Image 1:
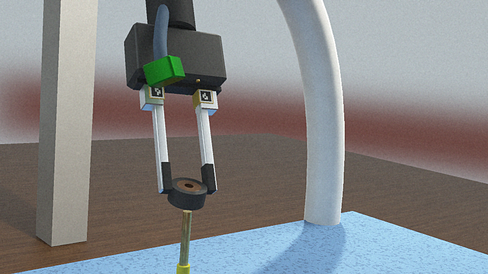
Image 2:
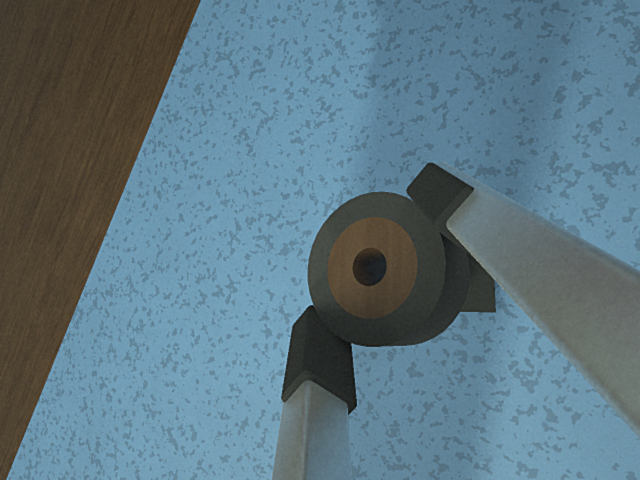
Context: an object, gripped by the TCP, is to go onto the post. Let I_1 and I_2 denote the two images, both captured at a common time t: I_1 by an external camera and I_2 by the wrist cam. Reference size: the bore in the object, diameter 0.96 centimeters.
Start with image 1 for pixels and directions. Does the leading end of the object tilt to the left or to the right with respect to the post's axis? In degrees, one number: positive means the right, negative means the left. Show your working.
Leading end at (185, 201)
10 mm back along its center line: (187, 193)
If it were straight, that would be at (186, 192)
The difference has a component of 1.2 px to the right
At about 0.98 px/mm, that's 1.2 / 0.98 = 1.2 mm
Its rear end leans asin(1.2 / 10) = 7° that way, so its leading end points to the left
So: -7
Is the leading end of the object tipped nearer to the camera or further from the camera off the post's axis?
further
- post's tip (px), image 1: (187, 211)
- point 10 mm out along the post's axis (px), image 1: (188, 201)
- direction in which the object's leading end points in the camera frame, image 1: [-0.22, 0.92, 0.32]
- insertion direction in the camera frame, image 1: [-0.08, 0.99, 0.15]
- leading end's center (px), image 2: (401, 275)
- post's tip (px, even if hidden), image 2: (403, 281)
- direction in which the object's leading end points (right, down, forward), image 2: [0.58, 0.18, 0.79]
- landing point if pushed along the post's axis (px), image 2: (409, 275)
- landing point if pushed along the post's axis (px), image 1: (184, 211)
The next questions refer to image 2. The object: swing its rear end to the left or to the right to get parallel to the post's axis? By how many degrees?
11° right
